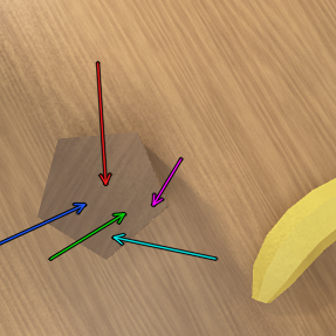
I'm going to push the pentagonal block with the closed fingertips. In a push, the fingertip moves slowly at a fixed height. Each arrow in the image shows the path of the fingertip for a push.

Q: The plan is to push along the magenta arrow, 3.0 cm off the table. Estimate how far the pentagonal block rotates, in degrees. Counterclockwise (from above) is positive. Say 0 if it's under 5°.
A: -17
